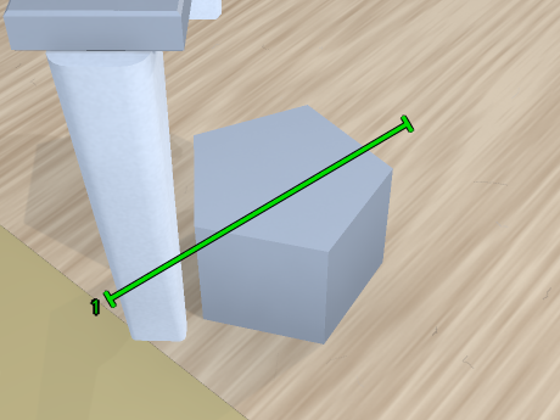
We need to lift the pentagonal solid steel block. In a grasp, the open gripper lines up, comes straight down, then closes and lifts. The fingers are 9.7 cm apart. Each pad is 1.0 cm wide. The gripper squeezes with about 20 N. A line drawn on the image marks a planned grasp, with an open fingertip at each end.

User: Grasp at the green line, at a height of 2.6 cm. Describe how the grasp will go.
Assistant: It's held firmly, and lifts cleanly.
